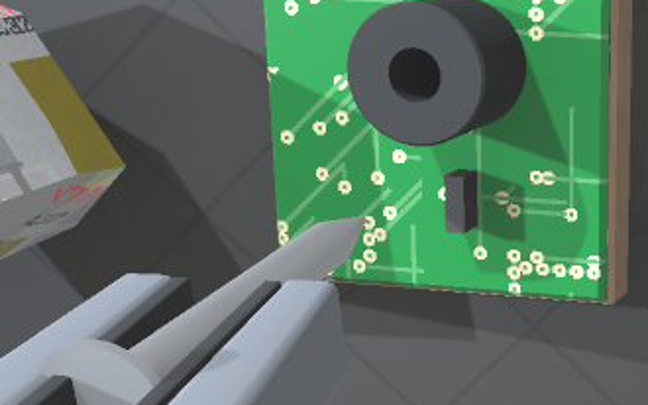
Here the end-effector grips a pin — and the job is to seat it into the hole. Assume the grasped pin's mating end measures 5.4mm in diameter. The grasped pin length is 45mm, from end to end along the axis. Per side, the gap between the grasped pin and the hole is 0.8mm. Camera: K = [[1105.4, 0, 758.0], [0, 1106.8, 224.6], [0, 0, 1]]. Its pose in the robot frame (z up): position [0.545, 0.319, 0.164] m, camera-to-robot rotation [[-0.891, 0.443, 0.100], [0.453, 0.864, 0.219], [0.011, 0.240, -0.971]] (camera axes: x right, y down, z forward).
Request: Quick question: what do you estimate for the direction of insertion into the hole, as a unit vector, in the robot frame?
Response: [-0.11, 0.06, -0.99]
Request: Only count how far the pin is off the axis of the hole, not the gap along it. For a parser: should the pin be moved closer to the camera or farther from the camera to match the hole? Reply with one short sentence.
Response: It should be moved closer to the camera.
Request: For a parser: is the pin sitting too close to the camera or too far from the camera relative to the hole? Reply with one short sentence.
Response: It is too far from the camera.
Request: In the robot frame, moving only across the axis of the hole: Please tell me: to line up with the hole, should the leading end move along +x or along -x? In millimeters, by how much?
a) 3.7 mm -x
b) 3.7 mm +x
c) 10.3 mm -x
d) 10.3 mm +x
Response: c
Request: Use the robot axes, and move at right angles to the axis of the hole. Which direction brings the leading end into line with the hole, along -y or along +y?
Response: -y
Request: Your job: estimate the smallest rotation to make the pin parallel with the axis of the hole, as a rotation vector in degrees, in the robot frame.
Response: [5, -5, -1]
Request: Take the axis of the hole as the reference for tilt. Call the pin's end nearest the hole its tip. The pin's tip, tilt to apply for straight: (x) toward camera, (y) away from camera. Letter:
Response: y
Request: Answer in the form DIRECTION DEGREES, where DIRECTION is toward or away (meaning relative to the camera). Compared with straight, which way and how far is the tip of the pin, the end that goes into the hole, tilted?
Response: toward 5
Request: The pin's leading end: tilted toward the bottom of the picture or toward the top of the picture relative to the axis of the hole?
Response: up
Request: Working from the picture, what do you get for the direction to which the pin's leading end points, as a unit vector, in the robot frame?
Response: [-0.20, -0.03, -0.98]
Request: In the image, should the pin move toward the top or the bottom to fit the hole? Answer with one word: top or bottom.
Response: top
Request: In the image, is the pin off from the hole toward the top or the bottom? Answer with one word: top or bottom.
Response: bottom
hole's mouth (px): (414,75)
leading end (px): (363,219)
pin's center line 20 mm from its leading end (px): (270,285)
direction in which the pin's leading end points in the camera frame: [0.15, -0.35, 0.92]
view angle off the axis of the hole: 24 deg
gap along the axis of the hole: 10.3 mm
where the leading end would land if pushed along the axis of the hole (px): (399,201)
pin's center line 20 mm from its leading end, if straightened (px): (274,263)
